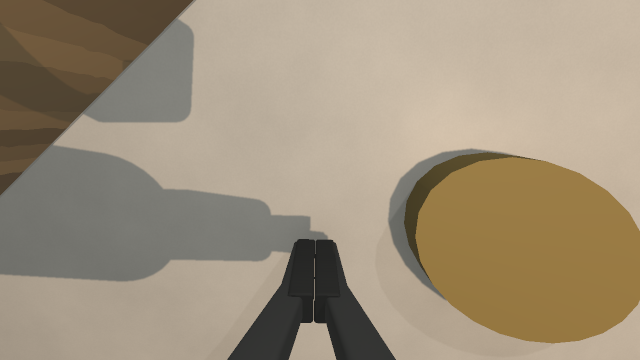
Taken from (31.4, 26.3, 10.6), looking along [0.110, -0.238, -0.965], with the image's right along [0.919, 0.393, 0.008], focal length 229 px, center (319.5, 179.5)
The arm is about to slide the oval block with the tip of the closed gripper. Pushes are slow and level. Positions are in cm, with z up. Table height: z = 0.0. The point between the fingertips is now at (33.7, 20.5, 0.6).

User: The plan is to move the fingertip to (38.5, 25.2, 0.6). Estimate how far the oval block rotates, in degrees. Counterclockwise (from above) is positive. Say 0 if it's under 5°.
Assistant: -15

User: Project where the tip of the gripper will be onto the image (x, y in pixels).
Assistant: (447, 202)
